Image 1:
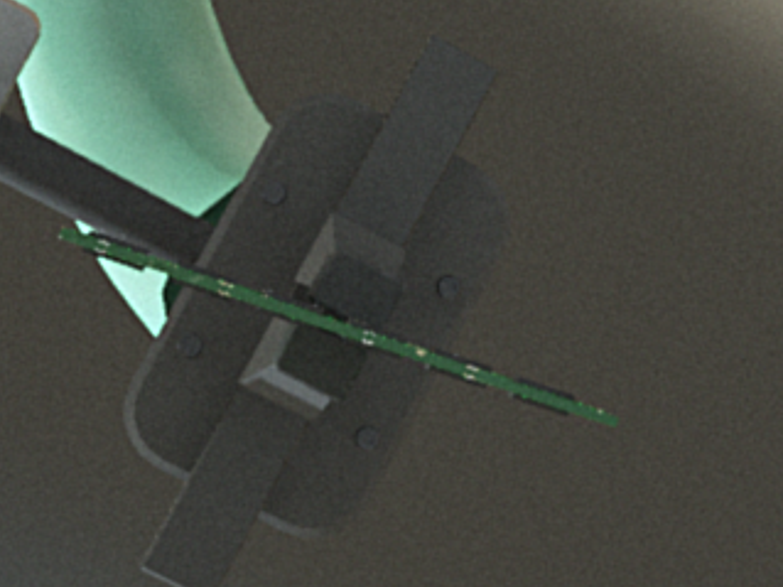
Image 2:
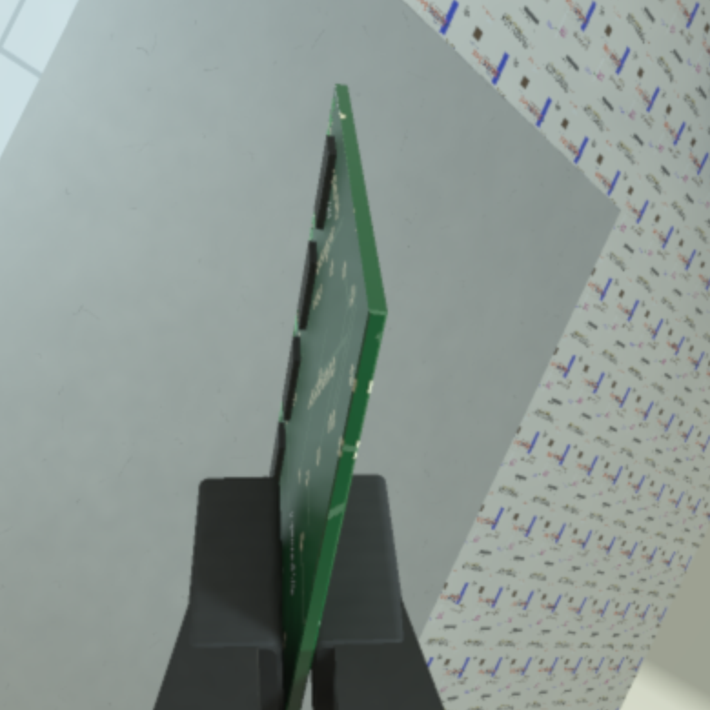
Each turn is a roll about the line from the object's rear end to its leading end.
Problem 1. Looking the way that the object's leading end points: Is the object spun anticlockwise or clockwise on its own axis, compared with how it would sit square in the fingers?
clockwise

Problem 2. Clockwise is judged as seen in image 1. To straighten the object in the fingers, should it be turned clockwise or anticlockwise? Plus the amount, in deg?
clockwise, 9 degrees

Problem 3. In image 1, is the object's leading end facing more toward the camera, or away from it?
toward

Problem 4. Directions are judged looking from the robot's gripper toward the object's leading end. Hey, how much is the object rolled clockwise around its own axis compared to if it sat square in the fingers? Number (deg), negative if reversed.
9

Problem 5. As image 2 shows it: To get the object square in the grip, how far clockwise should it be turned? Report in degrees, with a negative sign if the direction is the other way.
-9
